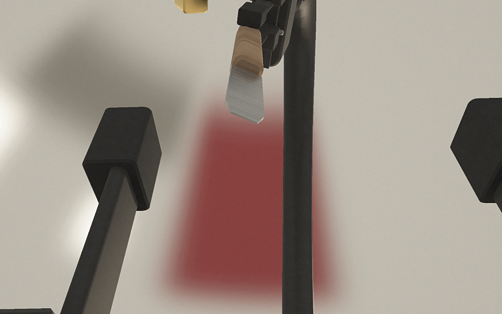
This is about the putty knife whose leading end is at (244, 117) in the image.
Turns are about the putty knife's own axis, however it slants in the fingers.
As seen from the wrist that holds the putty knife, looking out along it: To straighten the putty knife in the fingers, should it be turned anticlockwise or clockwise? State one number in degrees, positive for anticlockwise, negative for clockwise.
-16
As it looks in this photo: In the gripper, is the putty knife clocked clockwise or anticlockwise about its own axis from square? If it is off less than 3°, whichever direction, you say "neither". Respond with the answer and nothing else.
Clockwise
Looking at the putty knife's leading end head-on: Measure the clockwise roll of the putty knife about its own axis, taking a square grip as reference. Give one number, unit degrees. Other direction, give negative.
16
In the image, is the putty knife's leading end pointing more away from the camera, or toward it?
Toward
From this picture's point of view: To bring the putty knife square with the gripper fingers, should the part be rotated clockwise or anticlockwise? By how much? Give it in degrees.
16° anticlockwise
